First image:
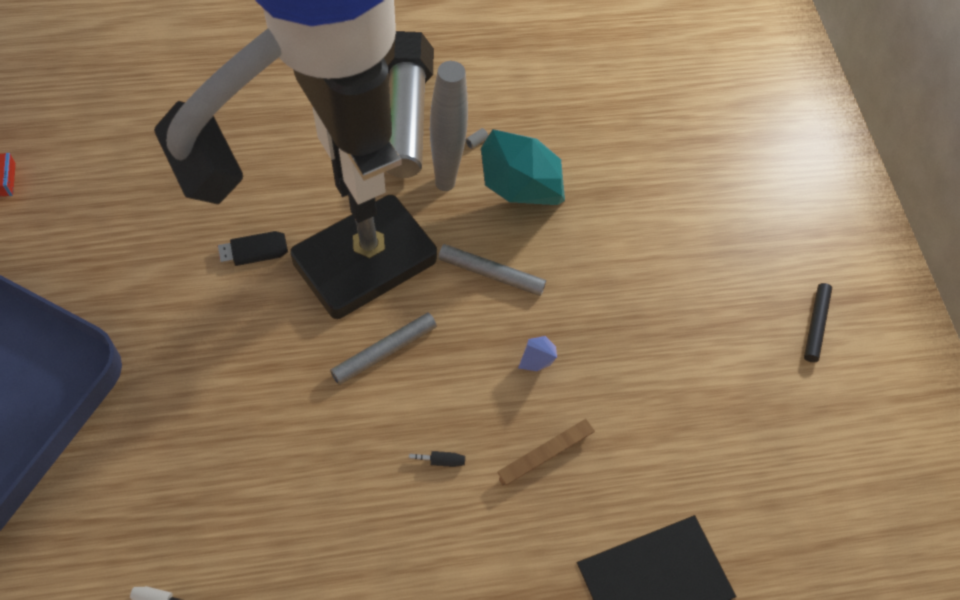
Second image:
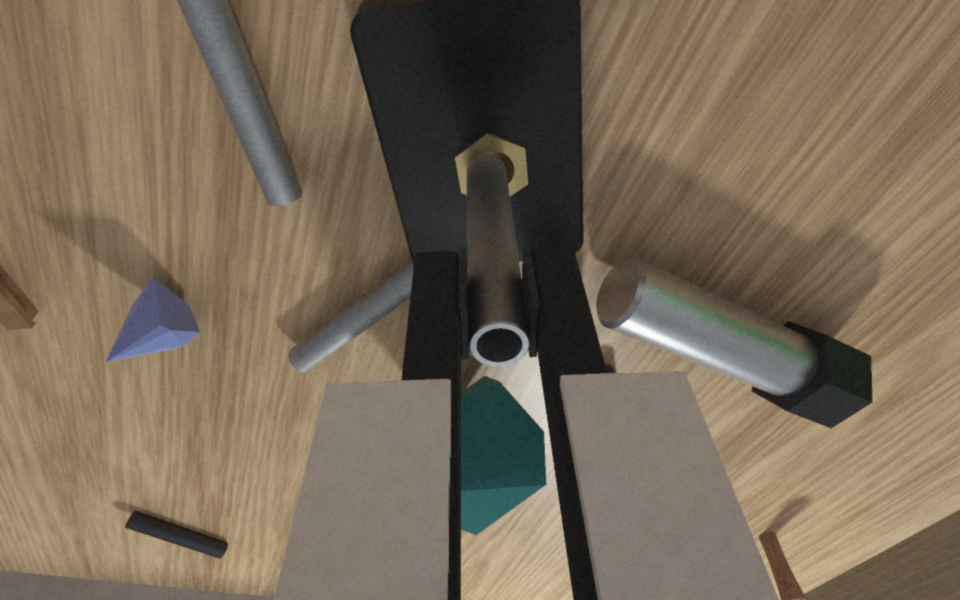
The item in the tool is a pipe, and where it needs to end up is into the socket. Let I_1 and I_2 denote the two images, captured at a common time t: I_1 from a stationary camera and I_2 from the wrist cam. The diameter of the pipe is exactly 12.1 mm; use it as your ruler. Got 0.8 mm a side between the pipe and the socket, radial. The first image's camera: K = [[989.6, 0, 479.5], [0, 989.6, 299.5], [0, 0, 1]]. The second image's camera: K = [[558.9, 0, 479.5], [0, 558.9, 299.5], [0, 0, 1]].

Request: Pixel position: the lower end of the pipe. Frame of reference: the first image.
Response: (368, 243)
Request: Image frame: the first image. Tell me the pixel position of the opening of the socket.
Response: (368, 242)
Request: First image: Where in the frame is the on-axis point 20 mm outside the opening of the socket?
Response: (367, 226)
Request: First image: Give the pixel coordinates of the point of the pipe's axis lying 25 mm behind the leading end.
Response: (365, 224)
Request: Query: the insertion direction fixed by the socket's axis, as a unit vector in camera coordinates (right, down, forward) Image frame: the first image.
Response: [-0.06, 0.49, 0.87]
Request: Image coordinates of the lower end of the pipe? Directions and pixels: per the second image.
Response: (486, 172)
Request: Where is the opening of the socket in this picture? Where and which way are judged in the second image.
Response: (492, 171)
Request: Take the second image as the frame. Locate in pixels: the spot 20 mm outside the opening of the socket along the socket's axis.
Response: (495, 206)
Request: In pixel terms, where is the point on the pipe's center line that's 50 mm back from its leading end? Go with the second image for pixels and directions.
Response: (493, 266)
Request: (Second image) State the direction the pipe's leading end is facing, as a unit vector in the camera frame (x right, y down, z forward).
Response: [-0.02, -0.62, 0.79]
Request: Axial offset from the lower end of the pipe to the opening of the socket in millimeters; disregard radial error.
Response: 2.1 mm
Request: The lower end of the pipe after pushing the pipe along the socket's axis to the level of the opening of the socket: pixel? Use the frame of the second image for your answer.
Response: (486, 169)
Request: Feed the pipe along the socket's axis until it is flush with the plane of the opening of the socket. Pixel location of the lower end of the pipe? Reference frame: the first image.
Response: (369, 244)
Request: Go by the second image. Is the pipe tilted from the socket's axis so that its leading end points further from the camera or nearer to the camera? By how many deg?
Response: further, 4°
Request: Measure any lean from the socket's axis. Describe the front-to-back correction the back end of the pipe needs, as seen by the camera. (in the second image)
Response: Leaning away from the camera
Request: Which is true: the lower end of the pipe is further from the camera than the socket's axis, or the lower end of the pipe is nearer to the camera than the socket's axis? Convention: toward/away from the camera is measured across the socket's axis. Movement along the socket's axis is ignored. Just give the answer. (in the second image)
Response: nearer
